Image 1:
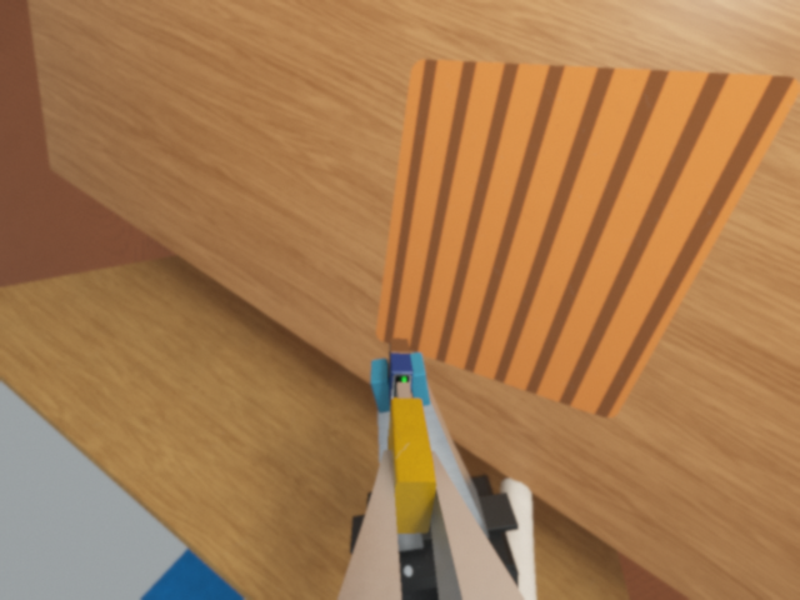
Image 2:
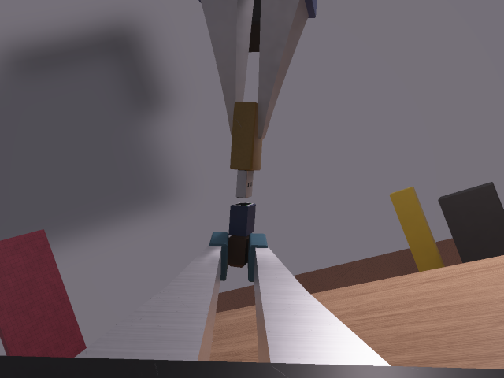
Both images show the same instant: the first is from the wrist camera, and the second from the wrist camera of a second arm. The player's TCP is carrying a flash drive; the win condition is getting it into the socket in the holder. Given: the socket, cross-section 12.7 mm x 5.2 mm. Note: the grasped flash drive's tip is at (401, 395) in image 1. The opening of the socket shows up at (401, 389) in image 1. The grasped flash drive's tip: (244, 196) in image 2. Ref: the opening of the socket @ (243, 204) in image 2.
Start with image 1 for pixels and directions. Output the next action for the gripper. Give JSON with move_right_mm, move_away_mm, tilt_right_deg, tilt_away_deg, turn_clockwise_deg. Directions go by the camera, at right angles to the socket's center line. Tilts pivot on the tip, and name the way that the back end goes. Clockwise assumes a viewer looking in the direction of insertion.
{"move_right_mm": 0.0, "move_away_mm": 0.0, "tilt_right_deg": 0, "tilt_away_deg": 0, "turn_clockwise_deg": 0}

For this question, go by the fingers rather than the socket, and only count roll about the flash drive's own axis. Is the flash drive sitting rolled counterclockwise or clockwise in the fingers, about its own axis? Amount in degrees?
0°
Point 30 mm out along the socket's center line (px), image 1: (408, 459)
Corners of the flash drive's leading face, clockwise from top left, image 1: (396, 381), (409, 382), (406, 409), (394, 408)
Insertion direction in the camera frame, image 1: [-0.06, -0.37, 0.93]
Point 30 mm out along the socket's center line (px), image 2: (247, 136)
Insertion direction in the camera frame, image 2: [-0.06, 1.00, 0.06]
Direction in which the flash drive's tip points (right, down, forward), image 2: [-0.06, 1.00, 0.06]
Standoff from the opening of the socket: 3.2 mm
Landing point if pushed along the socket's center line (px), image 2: (243, 204)
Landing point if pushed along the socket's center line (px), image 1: (401, 389)
